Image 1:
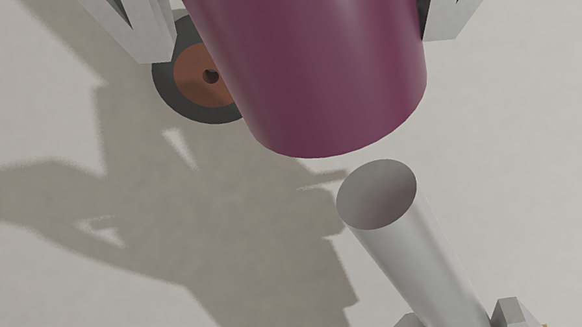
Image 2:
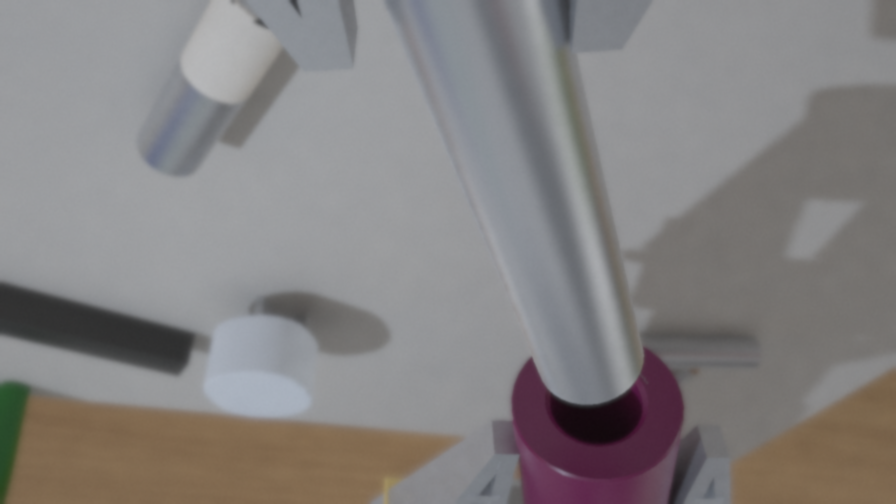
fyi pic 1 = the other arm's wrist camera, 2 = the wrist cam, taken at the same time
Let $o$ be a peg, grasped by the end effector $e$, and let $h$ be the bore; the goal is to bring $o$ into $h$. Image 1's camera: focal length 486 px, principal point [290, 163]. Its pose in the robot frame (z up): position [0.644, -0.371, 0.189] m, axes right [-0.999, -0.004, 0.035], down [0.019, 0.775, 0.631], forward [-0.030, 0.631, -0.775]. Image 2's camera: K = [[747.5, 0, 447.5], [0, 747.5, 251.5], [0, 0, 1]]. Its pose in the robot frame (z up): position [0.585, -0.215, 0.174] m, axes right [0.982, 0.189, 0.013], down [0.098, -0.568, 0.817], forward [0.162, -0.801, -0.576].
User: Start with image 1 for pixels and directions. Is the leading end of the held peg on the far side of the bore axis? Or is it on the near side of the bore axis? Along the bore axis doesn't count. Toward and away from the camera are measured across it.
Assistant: near side
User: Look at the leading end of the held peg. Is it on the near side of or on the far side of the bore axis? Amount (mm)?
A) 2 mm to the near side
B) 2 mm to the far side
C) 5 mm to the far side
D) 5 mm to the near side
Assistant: D
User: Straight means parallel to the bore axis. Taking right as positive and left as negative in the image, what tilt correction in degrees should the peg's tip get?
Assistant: 10°
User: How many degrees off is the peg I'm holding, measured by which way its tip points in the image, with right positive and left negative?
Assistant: -10°
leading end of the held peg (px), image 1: [374, 192]
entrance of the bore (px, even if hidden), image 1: [332, 91]
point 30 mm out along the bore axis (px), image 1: [368, 200]
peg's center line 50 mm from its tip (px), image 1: [445, 302]
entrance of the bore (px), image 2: [595, 400]
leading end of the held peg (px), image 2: [589, 357]
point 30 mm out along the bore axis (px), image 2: [599, 293]
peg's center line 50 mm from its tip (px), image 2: [505, 93]
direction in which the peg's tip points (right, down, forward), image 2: [0.31, 0.64, 0.71]
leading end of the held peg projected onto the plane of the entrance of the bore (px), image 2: [588, 428]
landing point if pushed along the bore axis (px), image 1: [349, 108]
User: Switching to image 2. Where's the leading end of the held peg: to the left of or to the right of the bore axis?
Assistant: left
